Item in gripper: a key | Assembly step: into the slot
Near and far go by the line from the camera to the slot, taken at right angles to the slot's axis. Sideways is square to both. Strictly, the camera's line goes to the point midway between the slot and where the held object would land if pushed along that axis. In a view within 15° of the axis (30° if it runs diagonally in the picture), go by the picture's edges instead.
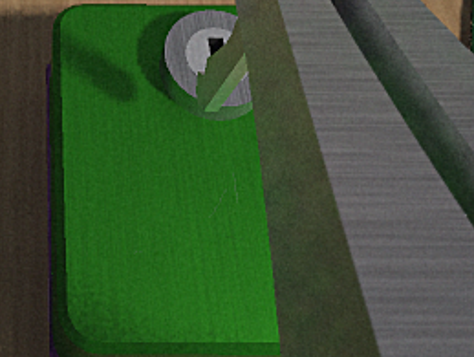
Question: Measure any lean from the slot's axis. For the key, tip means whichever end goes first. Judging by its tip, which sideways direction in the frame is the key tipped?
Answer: Left
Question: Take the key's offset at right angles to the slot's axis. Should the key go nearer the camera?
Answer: No
